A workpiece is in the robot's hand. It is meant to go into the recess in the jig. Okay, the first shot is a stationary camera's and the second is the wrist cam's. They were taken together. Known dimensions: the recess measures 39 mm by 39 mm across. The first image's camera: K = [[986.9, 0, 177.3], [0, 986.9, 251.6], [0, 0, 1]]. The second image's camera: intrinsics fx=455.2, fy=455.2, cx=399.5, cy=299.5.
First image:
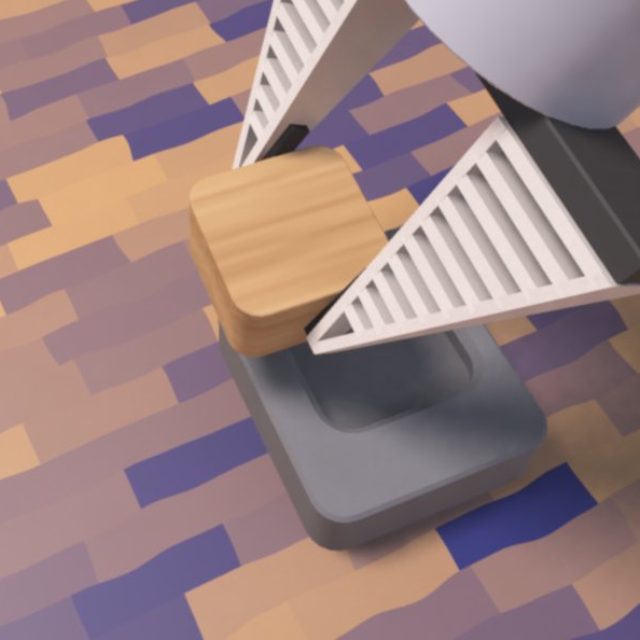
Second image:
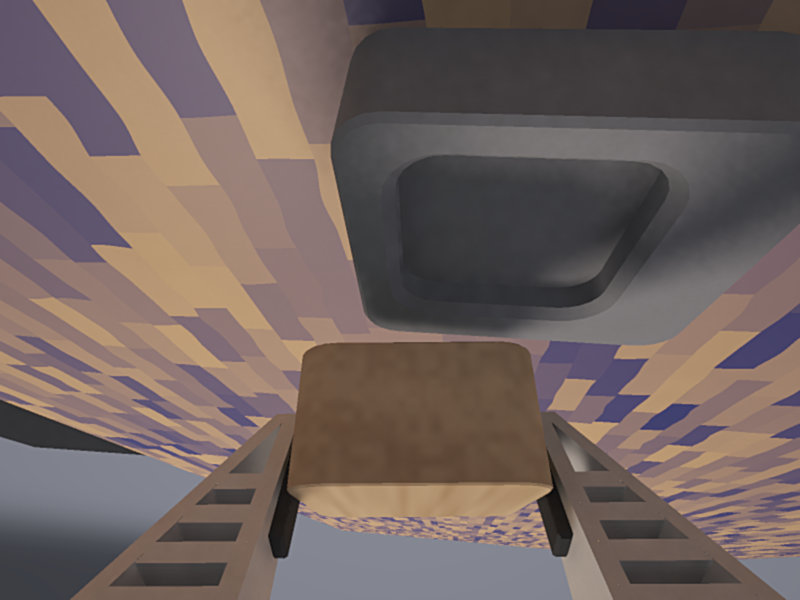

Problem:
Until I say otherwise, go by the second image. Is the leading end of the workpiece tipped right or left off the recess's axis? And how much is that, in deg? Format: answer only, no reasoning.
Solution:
Left, 5°
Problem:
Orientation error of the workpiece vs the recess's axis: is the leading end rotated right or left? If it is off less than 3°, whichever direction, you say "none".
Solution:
Left
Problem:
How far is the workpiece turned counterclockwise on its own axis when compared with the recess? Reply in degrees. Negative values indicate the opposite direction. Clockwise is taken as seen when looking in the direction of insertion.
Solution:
-1
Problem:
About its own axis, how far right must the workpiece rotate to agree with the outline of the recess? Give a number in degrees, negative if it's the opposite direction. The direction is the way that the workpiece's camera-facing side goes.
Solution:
-1
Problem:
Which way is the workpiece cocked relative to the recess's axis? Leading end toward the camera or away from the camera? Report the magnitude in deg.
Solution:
0°
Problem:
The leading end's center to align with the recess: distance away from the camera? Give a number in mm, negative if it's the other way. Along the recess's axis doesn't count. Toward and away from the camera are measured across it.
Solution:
-17
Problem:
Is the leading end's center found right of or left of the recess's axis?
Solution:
Left
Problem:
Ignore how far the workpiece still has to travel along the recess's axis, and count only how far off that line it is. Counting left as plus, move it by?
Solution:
-17 mm
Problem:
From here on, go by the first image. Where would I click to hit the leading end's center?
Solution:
(282, 272)
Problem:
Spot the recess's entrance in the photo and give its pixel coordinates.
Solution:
(373, 337)
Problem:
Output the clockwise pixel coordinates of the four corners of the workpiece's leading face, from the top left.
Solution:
(181, 232), (322, 189), (387, 314), (237, 364)
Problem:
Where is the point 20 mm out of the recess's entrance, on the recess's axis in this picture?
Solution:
(383, 292)
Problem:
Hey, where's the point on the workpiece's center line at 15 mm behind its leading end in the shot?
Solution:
(288, 238)
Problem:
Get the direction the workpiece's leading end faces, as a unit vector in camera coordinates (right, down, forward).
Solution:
[0.00, 0.51, 0.86]
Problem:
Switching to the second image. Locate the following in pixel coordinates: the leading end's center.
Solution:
(414, 384)
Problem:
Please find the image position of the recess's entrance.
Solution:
(512, 256)
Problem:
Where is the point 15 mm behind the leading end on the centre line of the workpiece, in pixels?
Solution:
(416, 469)
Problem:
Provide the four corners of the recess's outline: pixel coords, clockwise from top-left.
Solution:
(391, 163), (693, 173), (593, 318), (401, 307)
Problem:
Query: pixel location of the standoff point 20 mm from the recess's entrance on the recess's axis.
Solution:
(517, 367)
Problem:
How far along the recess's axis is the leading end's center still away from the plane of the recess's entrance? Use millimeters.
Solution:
17 mm
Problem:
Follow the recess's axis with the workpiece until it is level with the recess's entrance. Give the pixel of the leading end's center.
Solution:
(420, 304)
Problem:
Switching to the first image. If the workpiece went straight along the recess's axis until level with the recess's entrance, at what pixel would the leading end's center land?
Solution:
(279, 311)
